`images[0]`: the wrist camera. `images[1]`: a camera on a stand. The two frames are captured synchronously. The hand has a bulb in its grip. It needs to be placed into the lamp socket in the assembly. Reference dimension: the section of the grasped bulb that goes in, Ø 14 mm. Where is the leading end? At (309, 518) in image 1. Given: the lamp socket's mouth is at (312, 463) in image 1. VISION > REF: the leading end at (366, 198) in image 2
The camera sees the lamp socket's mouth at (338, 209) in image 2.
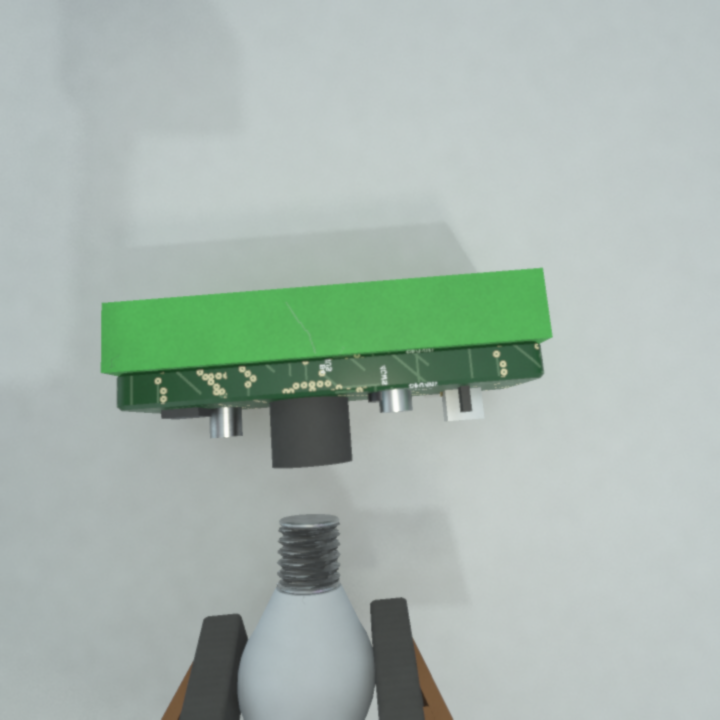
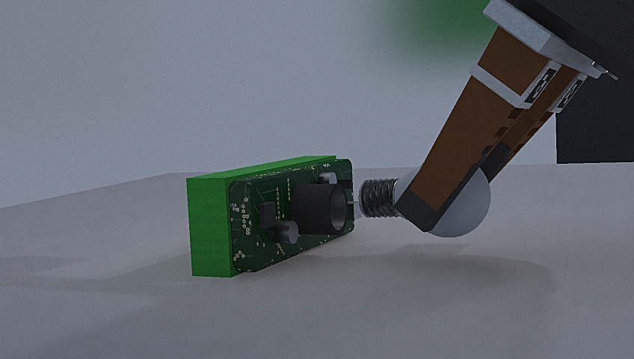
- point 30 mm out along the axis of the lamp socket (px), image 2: (416, 210)

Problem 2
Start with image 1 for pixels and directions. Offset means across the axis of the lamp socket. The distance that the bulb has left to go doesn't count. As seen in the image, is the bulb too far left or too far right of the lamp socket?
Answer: Too far left

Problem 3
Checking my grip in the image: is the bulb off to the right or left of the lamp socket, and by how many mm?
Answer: Left, 1.5 mm

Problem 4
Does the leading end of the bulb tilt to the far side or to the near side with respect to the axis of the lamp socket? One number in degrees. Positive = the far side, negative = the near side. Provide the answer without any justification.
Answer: 2

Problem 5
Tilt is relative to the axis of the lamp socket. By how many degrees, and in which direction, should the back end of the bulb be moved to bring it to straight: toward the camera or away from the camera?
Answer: 2°, away from the camera

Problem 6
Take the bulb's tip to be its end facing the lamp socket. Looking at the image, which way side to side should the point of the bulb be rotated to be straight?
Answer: Left
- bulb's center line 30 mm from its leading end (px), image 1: (308, 667)
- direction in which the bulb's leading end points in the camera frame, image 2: [-0.88, 0.04, 0.47]

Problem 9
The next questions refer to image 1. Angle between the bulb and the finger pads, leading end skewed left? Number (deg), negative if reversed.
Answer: -4
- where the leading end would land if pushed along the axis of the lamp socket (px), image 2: (336, 198)
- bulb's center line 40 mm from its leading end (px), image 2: (473, 195)

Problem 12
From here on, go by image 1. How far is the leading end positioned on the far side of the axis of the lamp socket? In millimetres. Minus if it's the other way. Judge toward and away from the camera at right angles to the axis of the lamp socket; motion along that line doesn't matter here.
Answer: -3.9

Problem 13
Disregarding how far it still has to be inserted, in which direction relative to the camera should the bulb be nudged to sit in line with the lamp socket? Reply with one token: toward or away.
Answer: away
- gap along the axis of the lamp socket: 11.5 mm
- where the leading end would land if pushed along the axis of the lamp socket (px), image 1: (306, 465)

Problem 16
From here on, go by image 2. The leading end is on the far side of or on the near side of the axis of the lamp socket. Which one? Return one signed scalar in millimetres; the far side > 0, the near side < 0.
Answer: -1.4

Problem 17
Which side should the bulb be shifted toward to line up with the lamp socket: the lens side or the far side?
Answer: the far side
